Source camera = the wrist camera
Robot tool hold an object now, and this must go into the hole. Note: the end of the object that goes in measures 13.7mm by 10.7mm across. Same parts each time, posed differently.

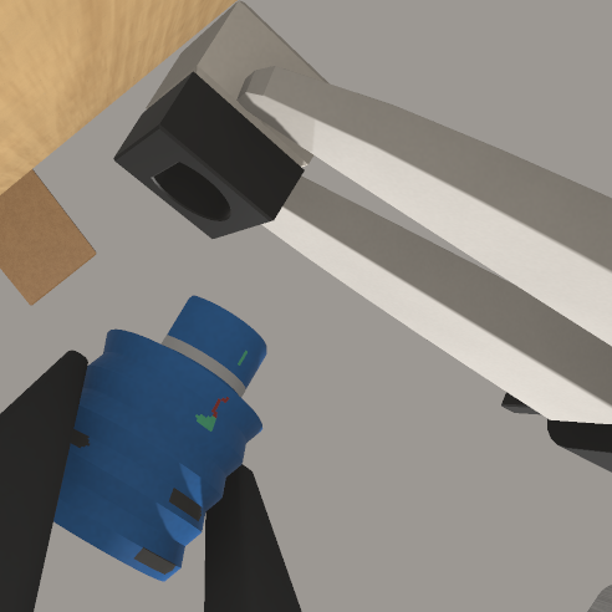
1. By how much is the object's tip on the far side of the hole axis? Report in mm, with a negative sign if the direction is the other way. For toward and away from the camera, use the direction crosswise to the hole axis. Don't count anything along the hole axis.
-31
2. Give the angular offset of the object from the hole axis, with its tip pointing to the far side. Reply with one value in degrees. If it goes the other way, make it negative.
0
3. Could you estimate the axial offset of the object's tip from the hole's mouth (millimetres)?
24 mm

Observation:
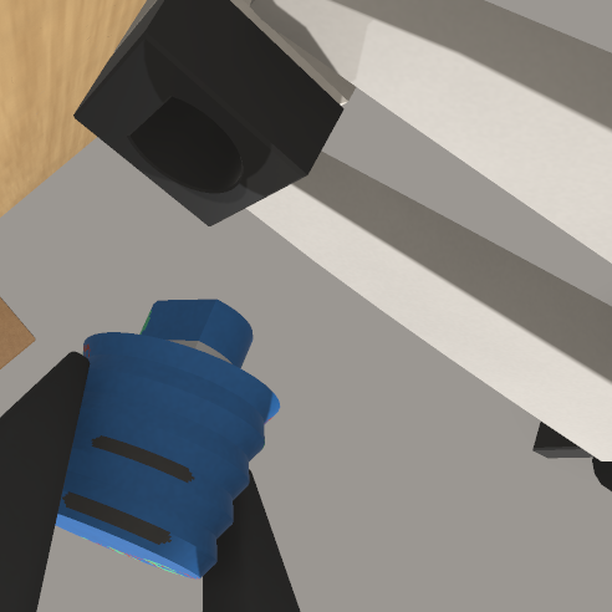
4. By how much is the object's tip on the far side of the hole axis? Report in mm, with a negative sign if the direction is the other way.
9
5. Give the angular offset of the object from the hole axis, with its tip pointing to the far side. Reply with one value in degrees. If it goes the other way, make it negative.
0
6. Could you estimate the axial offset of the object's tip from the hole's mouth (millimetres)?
13 mm

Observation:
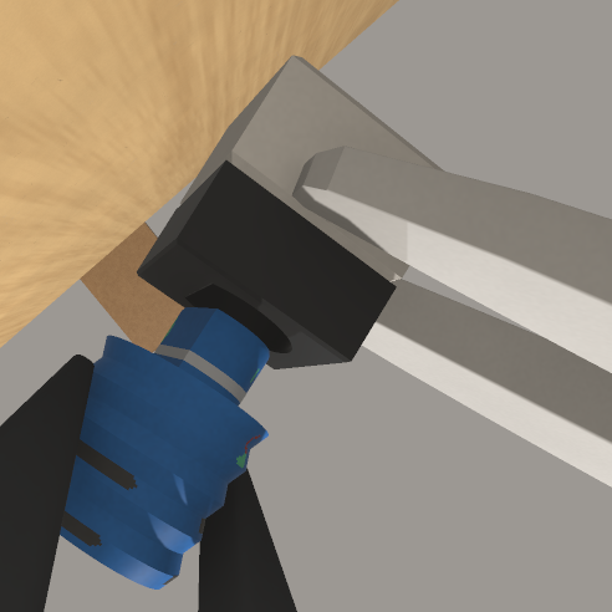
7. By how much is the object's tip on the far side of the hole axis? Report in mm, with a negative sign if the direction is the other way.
4
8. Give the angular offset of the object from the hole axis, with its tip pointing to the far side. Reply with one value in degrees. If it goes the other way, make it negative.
-3
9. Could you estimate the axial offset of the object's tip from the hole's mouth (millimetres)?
0 mm

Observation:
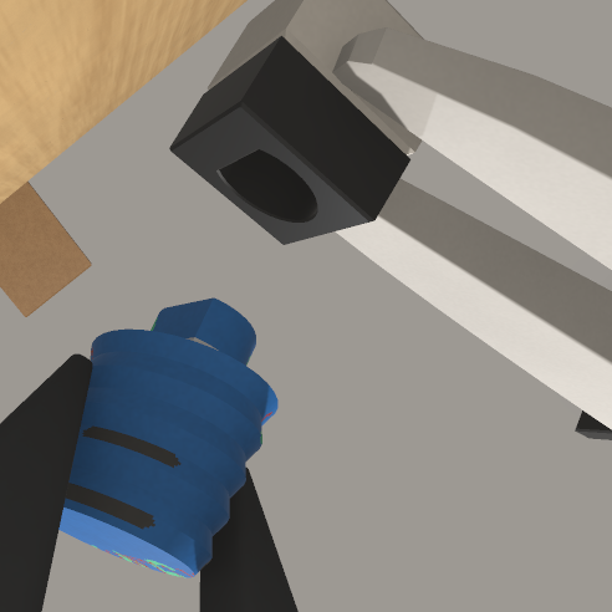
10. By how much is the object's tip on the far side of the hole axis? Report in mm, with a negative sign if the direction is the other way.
-4
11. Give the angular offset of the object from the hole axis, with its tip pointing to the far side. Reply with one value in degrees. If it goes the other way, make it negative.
9
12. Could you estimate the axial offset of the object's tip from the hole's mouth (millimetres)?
21 mm

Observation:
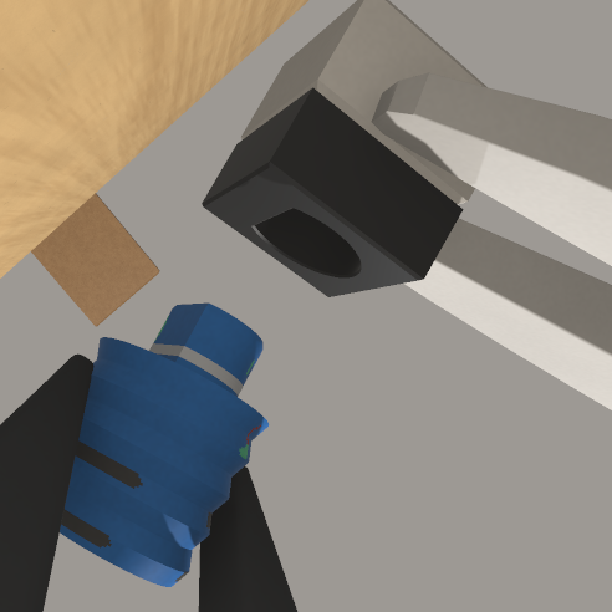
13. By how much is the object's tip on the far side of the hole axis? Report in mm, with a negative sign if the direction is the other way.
0
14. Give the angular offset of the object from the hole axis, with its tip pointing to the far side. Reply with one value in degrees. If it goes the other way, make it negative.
-2
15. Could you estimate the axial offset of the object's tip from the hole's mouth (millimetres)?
14 mm
